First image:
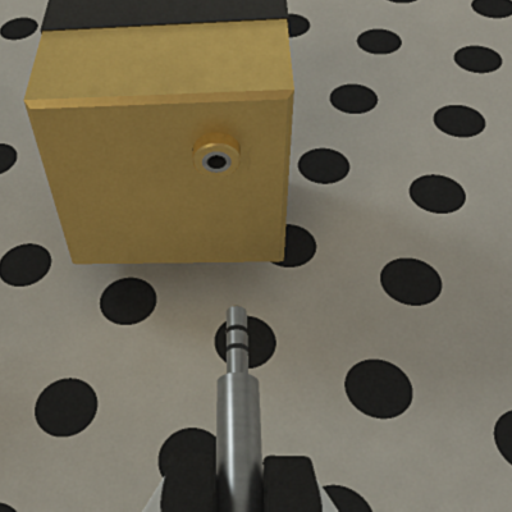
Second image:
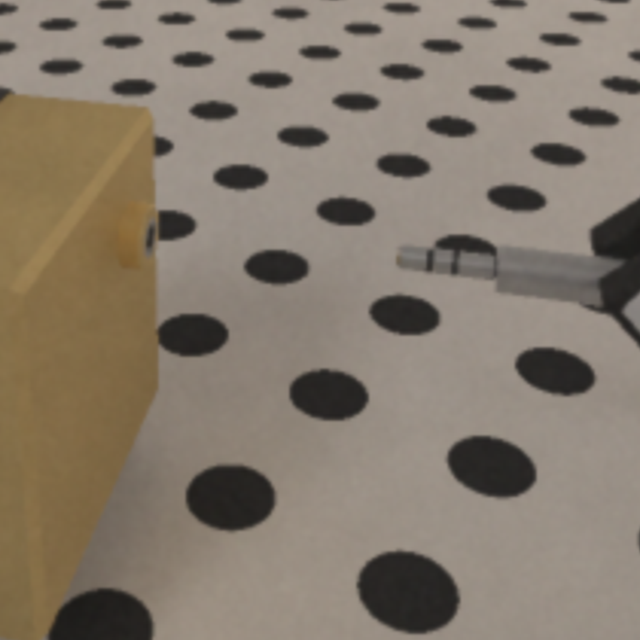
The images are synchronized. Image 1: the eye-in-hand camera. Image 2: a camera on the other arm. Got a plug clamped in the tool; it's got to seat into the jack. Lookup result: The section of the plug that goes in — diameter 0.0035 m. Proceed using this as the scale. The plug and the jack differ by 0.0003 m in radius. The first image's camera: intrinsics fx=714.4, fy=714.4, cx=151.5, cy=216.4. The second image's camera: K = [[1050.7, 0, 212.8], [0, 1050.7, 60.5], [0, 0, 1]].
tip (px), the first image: [236, 309]
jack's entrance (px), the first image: [216, 162]
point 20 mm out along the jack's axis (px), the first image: [216, 236]
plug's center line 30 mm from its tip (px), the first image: [239, 482]
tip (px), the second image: [397, 256]
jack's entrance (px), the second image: [150, 237]
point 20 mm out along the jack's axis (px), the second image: [282, 254]
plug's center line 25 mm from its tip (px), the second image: [577, 278]
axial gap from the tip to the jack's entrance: 36.3 mm
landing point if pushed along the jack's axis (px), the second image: [156, 226]
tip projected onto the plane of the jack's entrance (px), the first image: [233, 161]
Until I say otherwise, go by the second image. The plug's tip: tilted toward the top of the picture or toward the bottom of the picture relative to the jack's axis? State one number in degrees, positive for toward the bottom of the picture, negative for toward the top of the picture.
0
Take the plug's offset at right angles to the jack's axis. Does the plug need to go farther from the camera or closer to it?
Closer to the camera, by 2.9 mm.
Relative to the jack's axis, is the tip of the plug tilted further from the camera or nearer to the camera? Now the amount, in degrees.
0 deg
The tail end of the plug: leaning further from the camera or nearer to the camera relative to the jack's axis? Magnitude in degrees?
0 deg
